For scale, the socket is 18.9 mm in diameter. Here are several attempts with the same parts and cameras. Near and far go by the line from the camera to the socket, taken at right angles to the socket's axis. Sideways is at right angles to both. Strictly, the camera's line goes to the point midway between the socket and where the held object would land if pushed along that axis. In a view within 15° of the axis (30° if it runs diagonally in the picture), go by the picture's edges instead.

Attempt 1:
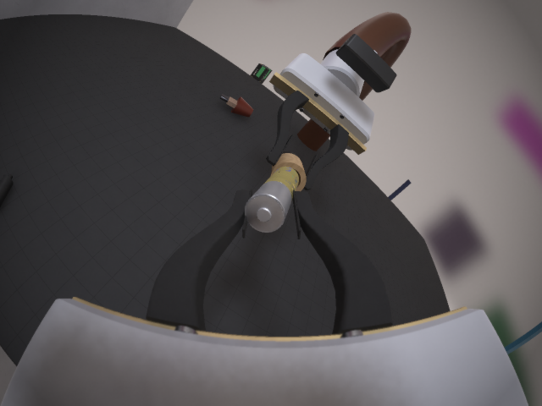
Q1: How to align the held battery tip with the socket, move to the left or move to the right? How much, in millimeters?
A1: right, 1.6 mm
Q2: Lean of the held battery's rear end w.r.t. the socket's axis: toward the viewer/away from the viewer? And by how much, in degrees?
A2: toward, 7 deg
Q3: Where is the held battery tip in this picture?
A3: (286, 179)

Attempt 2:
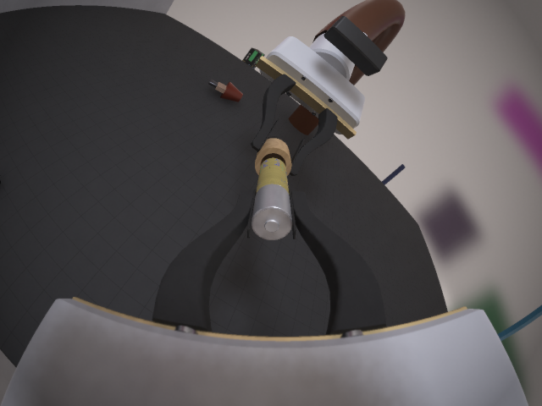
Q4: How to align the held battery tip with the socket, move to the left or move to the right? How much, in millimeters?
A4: 0.0 mm
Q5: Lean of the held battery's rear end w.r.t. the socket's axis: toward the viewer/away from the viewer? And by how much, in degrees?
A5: 0 deg
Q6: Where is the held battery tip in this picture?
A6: (273, 170)

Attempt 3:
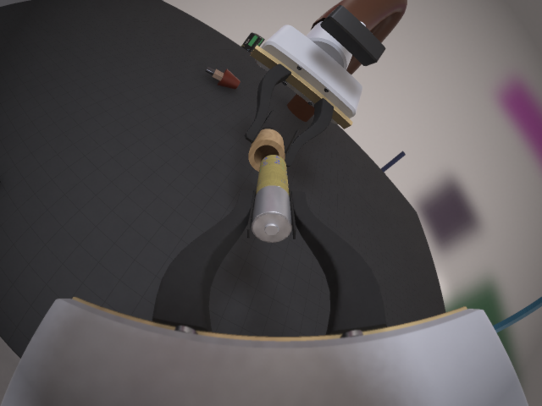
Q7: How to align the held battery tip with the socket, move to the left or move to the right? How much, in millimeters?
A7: left, 5.1 mm
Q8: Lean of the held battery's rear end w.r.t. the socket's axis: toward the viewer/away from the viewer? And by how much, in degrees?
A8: 0 deg
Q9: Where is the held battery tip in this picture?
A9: (273, 166)

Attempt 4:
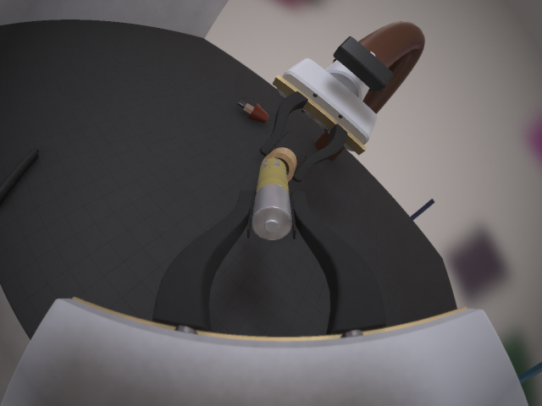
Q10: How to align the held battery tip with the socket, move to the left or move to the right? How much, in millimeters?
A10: left, 0.3 mm
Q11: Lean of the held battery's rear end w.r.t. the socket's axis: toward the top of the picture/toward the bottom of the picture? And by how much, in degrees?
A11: down, 8 deg
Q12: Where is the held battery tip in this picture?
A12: (273, 170)

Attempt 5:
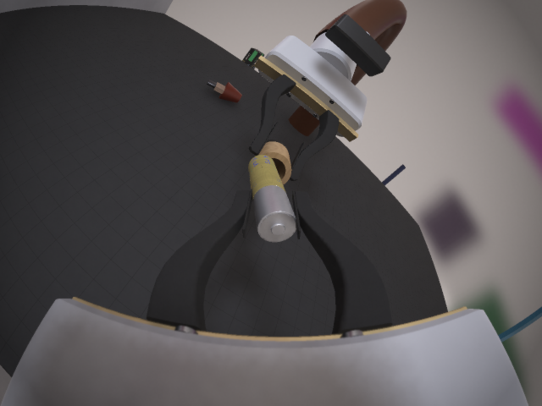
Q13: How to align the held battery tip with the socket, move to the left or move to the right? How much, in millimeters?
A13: right, 7.8 mm
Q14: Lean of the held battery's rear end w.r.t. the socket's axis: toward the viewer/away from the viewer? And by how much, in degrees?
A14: away, 3 deg
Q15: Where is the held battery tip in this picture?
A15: (261, 166)

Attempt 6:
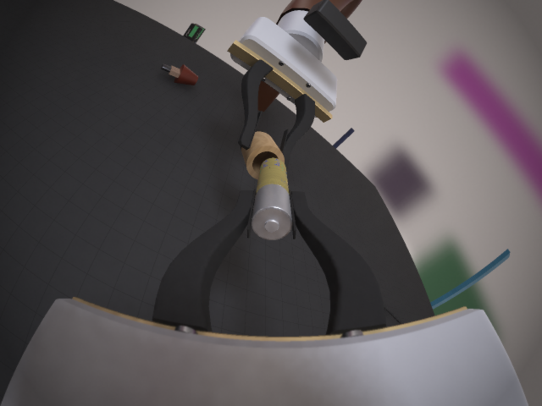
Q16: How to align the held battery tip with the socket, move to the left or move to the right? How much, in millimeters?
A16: left, 2.6 mm
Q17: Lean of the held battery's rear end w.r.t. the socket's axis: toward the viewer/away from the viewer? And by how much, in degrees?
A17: toward, 13 deg
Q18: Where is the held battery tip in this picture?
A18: (273, 170)

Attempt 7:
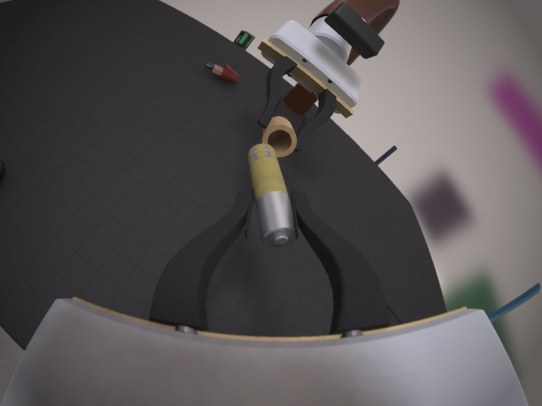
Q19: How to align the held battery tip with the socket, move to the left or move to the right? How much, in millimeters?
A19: right, 13.8 mm
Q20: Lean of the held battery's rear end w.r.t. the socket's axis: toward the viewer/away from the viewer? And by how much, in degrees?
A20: away, 16 deg
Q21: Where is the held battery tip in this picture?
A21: (261, 154)
